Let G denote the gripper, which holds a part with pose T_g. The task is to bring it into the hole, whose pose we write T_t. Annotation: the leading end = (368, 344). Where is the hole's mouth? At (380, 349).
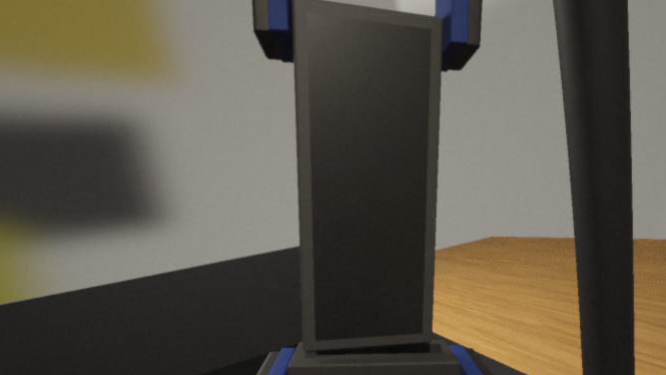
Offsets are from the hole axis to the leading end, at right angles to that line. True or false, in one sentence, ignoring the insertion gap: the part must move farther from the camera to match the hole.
True, it must move farther from the camera.
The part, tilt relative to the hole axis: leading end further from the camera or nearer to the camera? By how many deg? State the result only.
0°
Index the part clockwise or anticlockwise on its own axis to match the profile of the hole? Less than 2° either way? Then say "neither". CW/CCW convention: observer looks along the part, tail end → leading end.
clockwise
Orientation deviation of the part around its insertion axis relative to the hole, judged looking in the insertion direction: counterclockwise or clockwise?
counterclockwise
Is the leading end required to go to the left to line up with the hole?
no
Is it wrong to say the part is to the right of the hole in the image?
Yes
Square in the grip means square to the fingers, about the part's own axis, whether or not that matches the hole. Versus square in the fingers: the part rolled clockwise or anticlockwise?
anticlockwise
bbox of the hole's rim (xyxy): [315, 343, 445, 355]
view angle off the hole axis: 68°
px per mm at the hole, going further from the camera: 0.9
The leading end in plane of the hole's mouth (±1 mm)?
no
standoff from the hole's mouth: 3 mm
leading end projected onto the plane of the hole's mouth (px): (368, 352)
